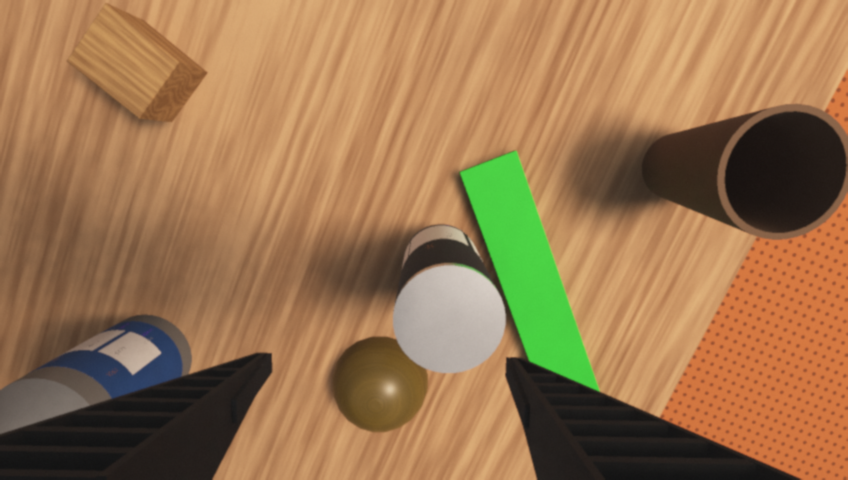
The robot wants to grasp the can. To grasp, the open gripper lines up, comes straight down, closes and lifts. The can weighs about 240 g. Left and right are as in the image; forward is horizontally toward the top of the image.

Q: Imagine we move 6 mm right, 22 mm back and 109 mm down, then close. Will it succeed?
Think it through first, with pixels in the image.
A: Open fingertips: (349, 314) and (483, 317)
Their height above the table: 106 mm
Way in: a finger hits the can at (493, 331).
Answer: No.

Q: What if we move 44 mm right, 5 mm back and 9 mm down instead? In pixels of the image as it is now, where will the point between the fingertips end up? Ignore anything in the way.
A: (527, 366)

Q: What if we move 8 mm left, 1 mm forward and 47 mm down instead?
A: (376, 313)

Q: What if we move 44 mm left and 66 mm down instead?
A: (299, 299)

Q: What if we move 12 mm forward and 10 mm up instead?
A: (385, 338)

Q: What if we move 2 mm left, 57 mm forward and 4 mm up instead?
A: (378, 177)

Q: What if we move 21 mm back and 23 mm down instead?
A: (394, 391)

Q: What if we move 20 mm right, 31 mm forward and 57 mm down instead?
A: (447, 233)

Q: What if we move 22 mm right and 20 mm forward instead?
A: (460, 302)
